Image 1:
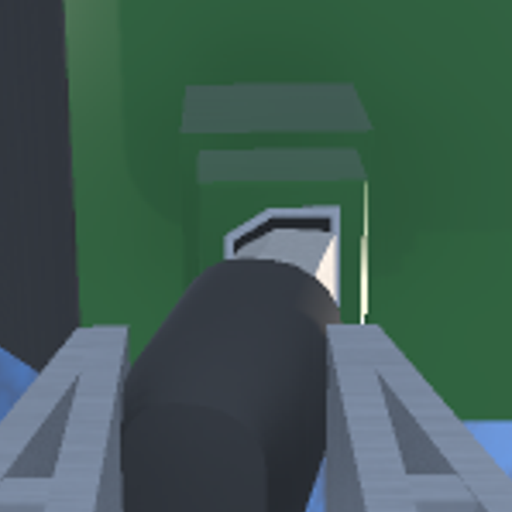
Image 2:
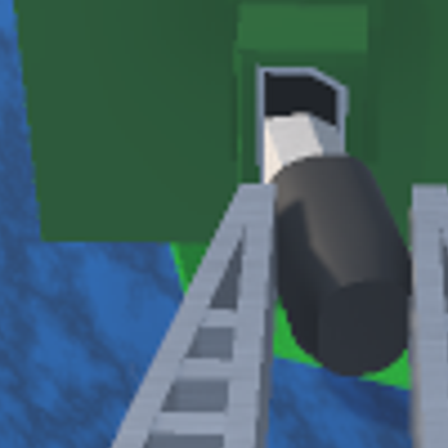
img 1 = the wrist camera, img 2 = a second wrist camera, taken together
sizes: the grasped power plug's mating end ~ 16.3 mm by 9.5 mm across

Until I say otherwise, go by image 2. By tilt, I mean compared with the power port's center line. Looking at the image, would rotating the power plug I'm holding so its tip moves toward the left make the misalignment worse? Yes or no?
Yes
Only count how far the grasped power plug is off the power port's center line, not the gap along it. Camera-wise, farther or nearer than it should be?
Farther
